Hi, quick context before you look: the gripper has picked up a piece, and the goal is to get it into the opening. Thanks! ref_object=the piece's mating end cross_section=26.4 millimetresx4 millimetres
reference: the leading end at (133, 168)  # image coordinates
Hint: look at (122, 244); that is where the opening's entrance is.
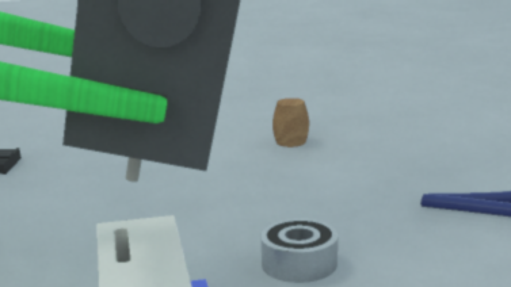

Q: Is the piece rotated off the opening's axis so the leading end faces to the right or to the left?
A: Left

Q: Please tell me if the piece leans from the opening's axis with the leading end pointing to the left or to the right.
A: Left

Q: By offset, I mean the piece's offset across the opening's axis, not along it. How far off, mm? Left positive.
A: -6.6 mm

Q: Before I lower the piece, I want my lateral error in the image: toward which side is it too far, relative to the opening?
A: The right.

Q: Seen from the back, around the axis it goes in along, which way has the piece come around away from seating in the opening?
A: Clockwise

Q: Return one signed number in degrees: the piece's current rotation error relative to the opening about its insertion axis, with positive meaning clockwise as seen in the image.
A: 5.3

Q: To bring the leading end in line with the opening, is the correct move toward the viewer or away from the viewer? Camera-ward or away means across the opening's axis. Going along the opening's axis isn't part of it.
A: Away

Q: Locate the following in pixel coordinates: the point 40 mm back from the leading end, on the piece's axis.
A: (153, 35)

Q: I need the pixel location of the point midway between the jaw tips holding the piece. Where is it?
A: (165, 84)

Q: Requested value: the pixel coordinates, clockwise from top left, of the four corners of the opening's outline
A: (113, 228), (127, 226), (131, 260), (116, 262)

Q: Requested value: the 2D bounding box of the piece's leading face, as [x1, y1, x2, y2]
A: [125, 154, 140, 182]

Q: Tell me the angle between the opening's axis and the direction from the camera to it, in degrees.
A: 64.8°

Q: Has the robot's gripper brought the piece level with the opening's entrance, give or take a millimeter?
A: No

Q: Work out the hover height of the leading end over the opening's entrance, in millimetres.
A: 26.8 mm

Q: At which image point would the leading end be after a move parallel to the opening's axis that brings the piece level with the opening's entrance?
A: (142, 245)

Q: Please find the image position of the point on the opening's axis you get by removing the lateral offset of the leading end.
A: (111, 166)

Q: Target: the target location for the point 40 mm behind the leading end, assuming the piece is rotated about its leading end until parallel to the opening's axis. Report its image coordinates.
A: (116, 33)
